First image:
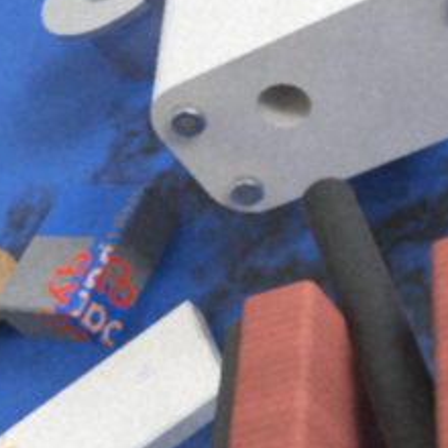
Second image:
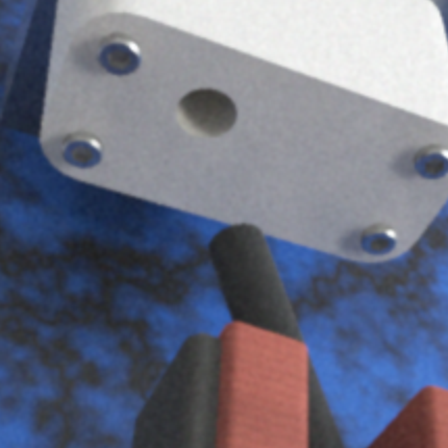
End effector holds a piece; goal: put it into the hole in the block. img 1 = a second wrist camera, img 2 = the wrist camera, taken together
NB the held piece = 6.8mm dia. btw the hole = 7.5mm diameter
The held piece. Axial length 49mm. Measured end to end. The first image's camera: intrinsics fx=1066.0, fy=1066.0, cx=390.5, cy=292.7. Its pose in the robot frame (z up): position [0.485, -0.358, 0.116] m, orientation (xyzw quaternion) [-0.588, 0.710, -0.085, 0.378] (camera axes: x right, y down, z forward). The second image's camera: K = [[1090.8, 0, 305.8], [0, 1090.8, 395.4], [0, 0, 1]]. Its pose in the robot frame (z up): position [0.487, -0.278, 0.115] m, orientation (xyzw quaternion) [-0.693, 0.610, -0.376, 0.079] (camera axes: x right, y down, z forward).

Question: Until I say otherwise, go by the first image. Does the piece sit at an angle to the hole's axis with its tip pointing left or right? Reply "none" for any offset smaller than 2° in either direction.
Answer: Left

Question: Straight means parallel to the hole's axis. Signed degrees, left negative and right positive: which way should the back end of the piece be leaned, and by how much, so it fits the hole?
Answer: -12°

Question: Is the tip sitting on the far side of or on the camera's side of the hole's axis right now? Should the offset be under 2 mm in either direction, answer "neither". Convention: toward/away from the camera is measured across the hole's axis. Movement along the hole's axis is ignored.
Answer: neither

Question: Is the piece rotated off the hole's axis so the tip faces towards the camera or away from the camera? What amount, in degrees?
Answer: Away, 8°

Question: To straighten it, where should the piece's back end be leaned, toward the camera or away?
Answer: It should be leaned away from the camera.

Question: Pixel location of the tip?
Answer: (327, 199)

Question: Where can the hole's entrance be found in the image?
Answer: (283, 105)

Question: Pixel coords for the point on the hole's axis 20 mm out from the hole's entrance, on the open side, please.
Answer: (282, 209)

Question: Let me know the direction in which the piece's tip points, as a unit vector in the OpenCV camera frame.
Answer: [-0.27, -0.64, 0.72]

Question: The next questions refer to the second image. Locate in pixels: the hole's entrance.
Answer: (206, 113)

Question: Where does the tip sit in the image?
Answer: (236, 243)

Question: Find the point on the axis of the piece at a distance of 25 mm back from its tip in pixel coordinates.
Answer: (299, 419)

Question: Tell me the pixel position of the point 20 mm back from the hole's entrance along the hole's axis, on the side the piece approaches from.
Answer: (207, 228)

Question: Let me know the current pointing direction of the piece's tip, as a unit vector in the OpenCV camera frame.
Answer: [-0.30, -0.81, 0.51]

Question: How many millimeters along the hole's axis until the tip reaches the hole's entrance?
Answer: 17.9 mm

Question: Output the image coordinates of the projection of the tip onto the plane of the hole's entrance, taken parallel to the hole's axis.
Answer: (232, 143)

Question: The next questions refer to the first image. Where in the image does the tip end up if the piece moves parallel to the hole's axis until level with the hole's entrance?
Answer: (324, 108)
